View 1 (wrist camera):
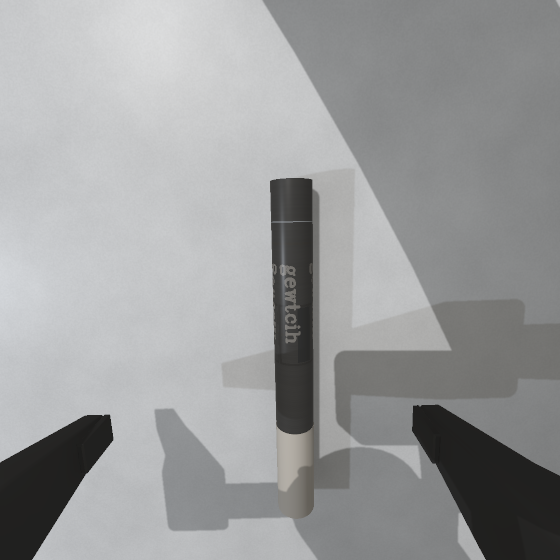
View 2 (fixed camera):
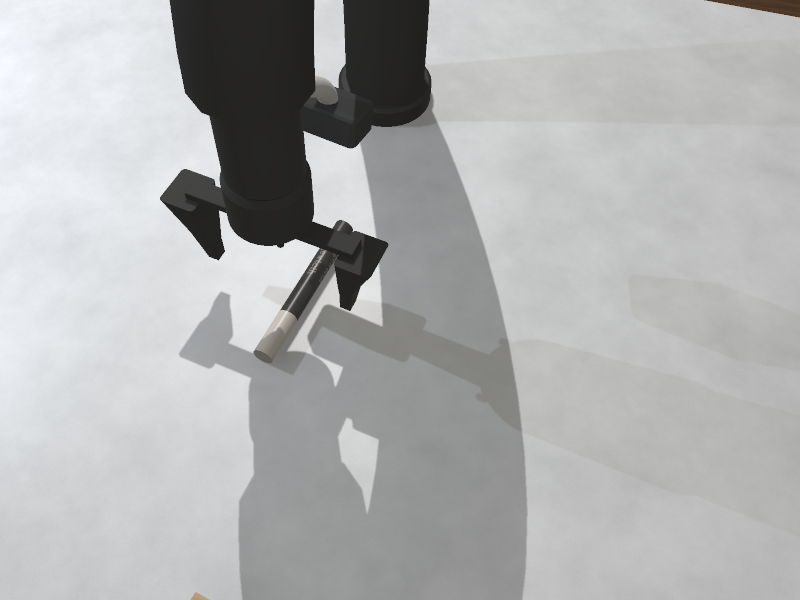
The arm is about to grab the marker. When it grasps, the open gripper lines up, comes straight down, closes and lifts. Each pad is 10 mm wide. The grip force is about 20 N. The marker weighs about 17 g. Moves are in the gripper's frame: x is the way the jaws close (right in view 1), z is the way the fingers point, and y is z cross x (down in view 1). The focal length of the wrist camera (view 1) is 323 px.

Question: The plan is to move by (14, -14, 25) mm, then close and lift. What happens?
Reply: It's held firmly, and lifts cleanly.

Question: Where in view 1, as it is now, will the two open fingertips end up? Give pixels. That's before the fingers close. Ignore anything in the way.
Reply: (172, 358) and (423, 350)

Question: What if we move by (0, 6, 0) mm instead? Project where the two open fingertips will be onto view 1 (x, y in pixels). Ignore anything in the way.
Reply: (114, 441) and (411, 432)

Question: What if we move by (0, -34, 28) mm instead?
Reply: (137, 312) and (387, 303)

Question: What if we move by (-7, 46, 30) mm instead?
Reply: (144, 476) and (368, 470)
